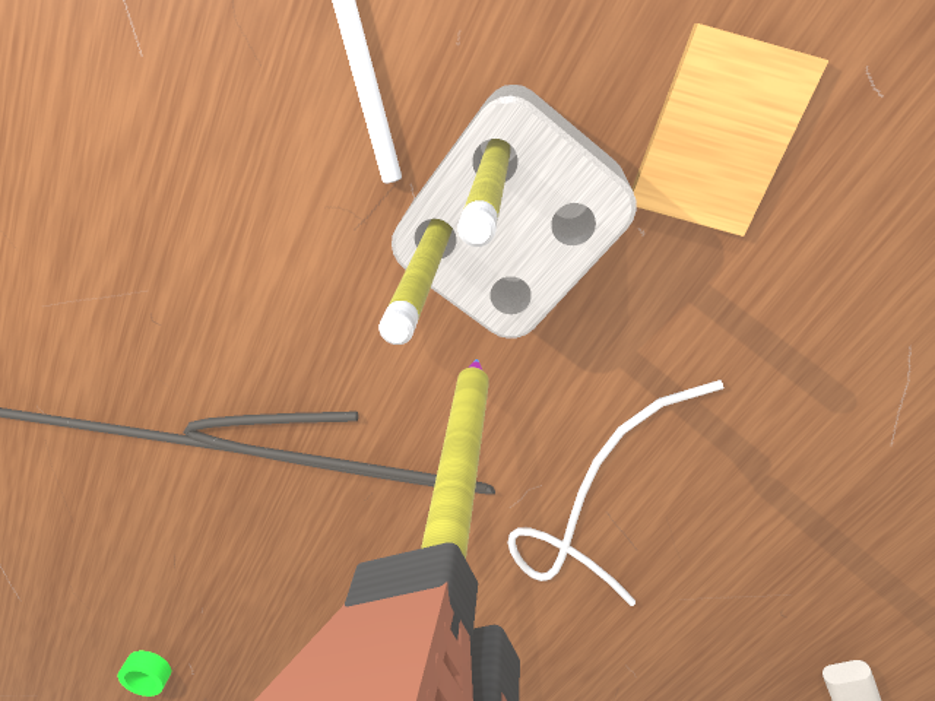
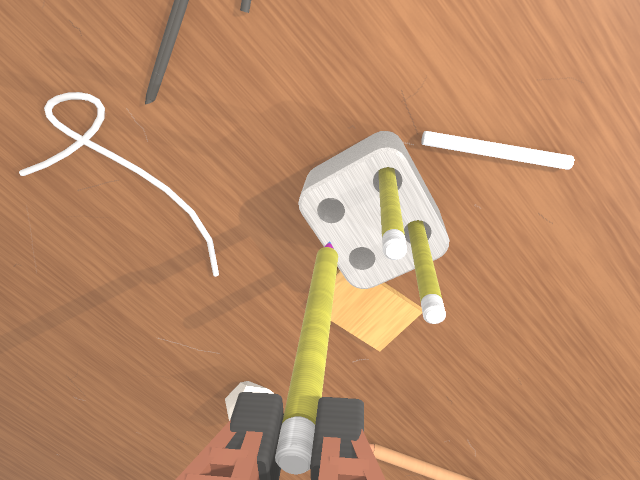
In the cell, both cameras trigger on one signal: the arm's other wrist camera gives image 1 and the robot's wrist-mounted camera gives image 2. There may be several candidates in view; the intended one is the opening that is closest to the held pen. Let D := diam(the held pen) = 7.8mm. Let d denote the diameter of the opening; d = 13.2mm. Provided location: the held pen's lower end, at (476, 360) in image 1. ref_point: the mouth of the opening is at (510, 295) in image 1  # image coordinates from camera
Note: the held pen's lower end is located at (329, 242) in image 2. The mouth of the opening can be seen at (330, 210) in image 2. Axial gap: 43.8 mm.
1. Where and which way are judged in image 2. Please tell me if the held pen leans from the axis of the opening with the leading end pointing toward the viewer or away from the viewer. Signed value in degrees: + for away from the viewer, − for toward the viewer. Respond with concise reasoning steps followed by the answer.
Leading end at (329, 242)
50 mm back along its center line: (316, 326)
If it were straight, that would be at (316, 326)
The difference has a component of 0.0 px toward the viewer
At about 2.78 px/mm, that's 0.0 / 2.78 = 0.0 mm
Its tail end leans asin(0.0 / 50) = 0° that way
Answer: 0
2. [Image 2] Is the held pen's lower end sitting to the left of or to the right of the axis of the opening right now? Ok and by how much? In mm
right, 1.7 mm
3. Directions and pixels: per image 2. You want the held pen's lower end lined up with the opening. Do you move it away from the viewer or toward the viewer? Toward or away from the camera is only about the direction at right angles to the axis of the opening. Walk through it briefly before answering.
Image 2: leading end at (329, 242), opening at (330, 210)
Image 1: leading end at (476, 360), opening at (510, 295)
Let g be the gap along the axis, d the offset away from image 2's camera, and s the offset to the right in image 2
s ≈ 1.7 mm
In image 2 it looks 12.0 mm out along the axis: 0.42 g + 0.91 d - 0.01 s = 12.0
In image 1 it looks 17.6 mm out along the axis: 0.4 g - 0.26 d - 0.88 s = 17.6
Solving: g = 43.3 mm, d = -6.8 mm
Answer: away
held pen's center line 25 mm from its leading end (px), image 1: (467, 413)
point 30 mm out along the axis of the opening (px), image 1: (506, 338)
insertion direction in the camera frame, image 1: [0.11, -0.47, 0.88]
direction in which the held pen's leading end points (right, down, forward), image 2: [0.11, -0.47, 0.88]
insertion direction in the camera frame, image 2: [0.11, -0.47, 0.88]
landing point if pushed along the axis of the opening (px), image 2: (336, 197)
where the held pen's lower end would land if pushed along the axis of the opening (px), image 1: (488, 294)
